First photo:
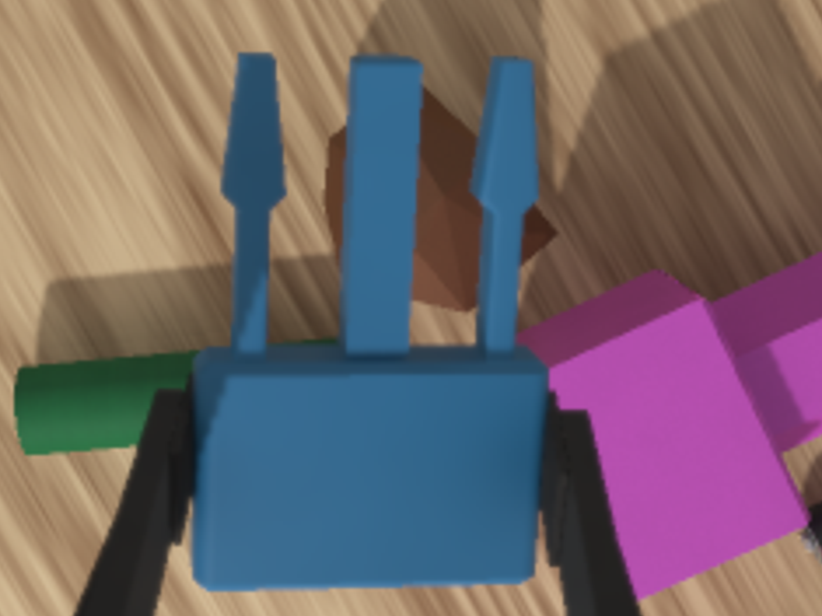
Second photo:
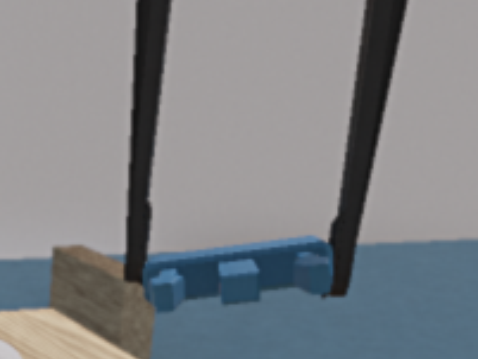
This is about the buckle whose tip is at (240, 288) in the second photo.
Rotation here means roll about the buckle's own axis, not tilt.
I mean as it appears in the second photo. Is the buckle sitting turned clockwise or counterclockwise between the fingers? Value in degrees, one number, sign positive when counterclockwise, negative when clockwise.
11
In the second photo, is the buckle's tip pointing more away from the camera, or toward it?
toward
